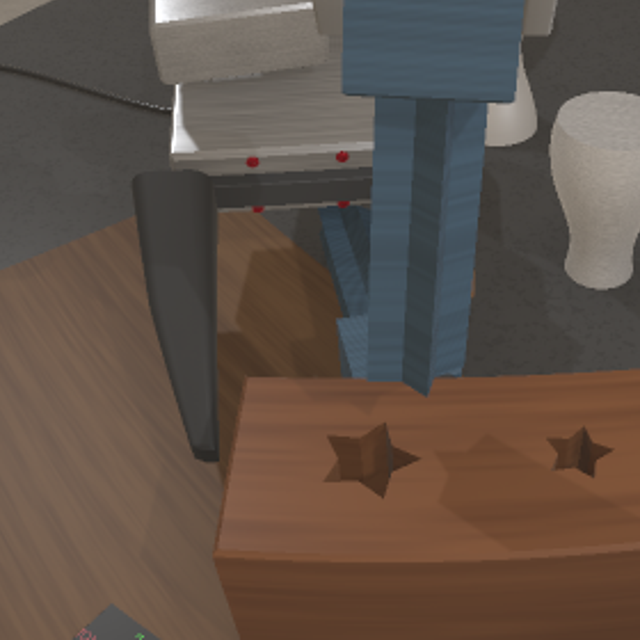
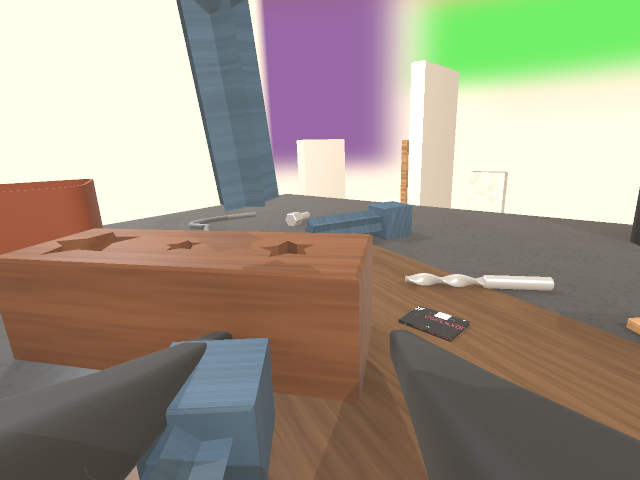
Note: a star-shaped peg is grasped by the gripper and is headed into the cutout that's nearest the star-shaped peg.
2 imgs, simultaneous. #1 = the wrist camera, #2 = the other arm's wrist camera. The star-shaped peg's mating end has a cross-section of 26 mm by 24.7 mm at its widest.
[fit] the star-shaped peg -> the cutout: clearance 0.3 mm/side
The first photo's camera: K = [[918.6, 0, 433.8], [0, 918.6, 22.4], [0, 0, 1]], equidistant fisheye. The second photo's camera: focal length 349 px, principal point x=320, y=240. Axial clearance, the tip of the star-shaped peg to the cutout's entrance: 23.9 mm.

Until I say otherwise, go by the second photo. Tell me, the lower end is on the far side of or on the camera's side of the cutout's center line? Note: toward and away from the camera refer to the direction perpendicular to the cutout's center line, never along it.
camera's side
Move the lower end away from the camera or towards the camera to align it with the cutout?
away
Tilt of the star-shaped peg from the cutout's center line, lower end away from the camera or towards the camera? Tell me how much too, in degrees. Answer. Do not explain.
4° away
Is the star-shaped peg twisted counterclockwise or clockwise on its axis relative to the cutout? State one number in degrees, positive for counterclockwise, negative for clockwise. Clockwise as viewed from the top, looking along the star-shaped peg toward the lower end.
-1
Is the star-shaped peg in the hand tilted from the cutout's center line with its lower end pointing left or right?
right
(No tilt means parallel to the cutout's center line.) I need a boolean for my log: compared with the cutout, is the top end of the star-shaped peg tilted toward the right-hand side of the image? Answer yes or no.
no
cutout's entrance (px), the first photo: x=367, y=458
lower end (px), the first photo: x=411, y=364
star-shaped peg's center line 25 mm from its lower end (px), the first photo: x=415, y=286
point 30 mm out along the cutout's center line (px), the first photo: x=362, y=383
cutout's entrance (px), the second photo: x=287, y=248
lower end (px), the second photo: x=248, y=202
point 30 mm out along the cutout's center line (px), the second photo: x=283, y=185
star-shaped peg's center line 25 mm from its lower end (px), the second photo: x=237, y=143
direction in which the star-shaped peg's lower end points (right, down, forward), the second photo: [0.11, 0.93, 0.34]
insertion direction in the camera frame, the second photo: [0.04, 0.96, 0.26]
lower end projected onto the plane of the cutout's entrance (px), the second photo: x=253, y=255
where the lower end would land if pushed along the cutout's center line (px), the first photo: x=412, y=423
